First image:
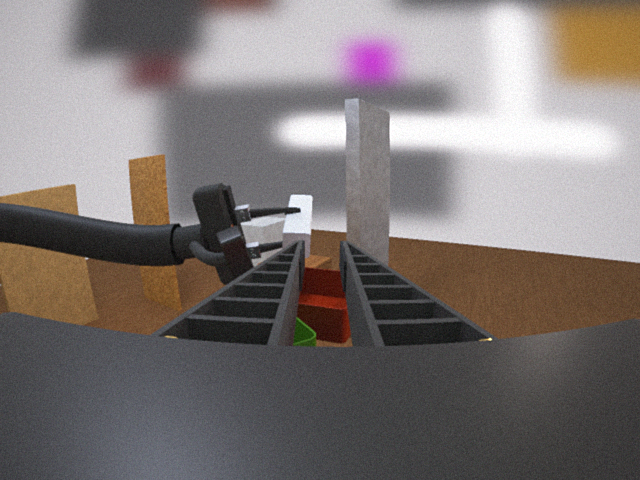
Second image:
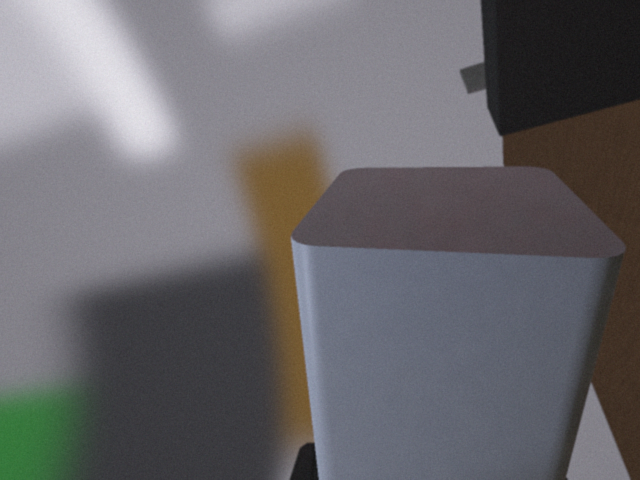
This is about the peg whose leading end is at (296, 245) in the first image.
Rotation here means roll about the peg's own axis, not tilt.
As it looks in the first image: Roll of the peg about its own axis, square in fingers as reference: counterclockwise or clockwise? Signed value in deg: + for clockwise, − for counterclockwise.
12.0

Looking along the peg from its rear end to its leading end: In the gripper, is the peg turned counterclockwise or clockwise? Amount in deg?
12.0 degrees counterclockwise

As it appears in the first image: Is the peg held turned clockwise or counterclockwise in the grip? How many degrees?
12.0 degrees clockwise
